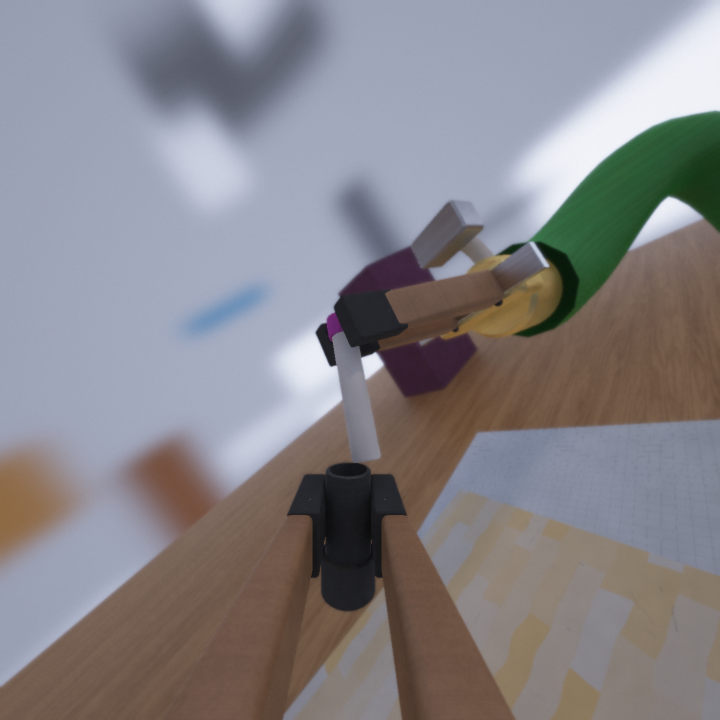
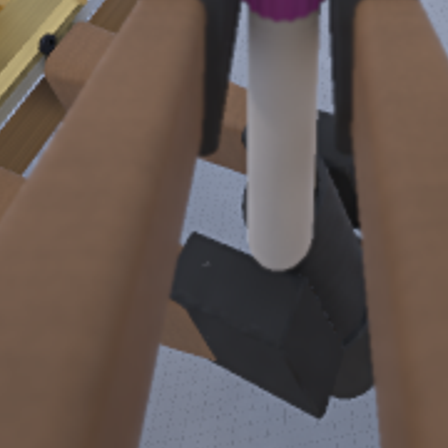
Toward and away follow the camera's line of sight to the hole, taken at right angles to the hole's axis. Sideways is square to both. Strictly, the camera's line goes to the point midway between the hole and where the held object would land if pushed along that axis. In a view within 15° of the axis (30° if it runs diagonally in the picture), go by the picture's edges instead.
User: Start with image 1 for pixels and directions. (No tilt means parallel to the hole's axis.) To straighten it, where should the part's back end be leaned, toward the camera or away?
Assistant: It should be leaned toward the camera.

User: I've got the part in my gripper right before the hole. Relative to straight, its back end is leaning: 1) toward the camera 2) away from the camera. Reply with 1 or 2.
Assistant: 2

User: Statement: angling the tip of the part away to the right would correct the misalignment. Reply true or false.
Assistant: false

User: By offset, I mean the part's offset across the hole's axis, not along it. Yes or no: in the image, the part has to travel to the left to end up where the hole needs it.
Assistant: Yes

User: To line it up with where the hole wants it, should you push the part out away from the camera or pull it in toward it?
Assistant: Pull in

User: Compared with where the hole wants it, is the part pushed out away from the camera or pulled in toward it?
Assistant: Pushed out
